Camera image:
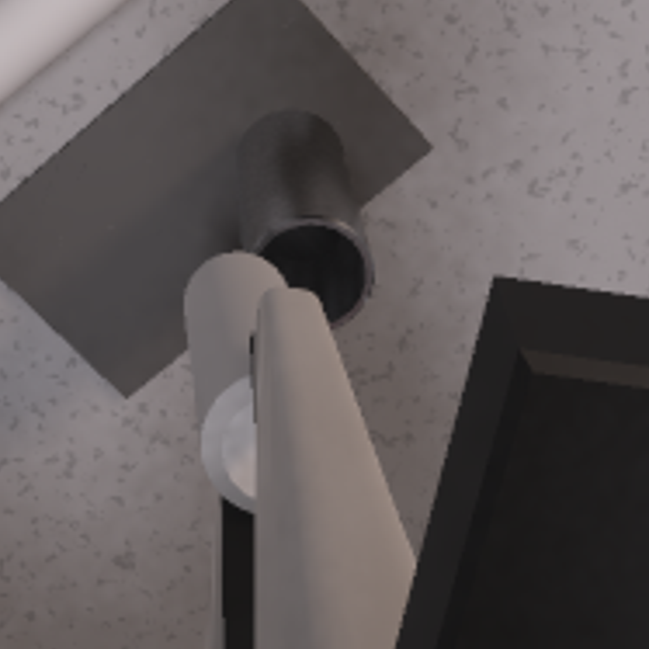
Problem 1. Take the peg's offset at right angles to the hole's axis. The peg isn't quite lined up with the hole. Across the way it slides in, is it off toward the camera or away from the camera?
toward

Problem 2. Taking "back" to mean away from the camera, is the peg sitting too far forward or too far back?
too far forward

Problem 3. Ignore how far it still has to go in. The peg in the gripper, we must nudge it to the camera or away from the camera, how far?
Away from the camera, 2.1 mm.

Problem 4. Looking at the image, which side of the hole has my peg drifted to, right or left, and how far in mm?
Left, 10.8 mm

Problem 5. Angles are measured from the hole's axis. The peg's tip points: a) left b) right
a

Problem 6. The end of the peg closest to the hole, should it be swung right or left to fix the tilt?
It should be swung right.

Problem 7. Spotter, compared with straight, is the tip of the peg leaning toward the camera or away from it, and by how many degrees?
Away from the camera, 12.8°
